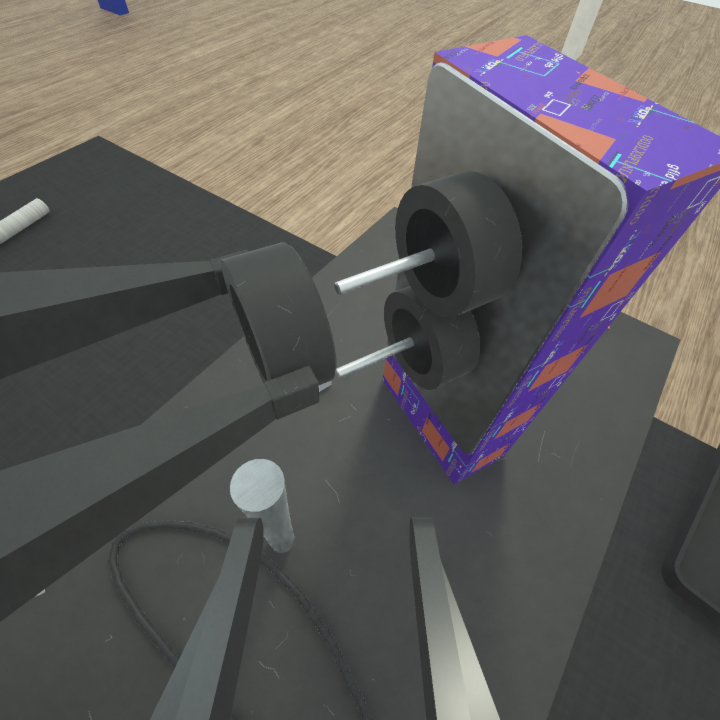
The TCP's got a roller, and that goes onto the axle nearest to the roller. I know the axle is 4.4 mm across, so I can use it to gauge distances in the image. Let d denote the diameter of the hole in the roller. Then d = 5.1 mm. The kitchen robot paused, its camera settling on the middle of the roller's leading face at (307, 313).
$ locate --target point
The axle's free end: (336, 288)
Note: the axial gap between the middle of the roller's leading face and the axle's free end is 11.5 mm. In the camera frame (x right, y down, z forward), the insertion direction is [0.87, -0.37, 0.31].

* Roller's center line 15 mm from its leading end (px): (264, 327)
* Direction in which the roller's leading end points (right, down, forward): [0.89, -0.35, 0.29]
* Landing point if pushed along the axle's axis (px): (337, 301)
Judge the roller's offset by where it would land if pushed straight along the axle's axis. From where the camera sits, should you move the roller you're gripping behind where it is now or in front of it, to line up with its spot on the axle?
In front
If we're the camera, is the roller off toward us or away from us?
away from us
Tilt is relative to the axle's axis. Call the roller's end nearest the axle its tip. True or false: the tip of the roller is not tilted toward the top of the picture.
True
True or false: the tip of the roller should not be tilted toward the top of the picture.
False
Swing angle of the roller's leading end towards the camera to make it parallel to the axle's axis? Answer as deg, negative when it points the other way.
-1
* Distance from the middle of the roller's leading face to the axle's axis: 5.9 mm
